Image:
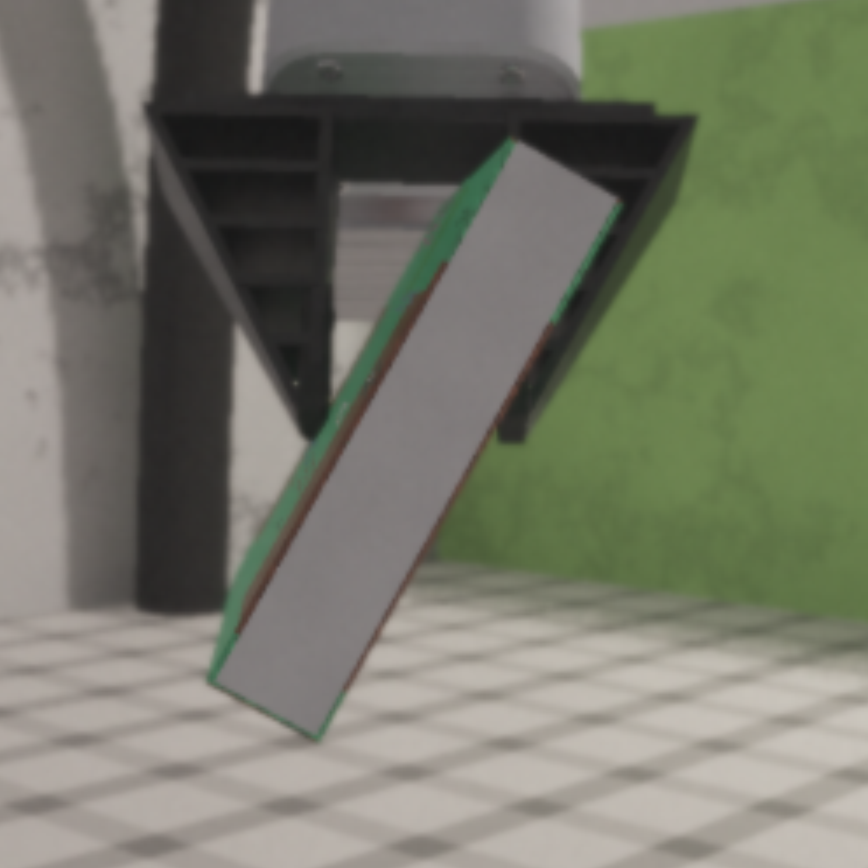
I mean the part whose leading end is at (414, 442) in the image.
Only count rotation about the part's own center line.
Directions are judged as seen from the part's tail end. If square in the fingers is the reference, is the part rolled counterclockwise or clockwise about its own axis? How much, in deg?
Counterclockwise, 28°
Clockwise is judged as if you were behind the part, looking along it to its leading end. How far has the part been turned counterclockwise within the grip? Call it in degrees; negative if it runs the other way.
28
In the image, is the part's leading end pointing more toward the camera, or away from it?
Toward
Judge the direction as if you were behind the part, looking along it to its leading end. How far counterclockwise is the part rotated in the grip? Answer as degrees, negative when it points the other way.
28
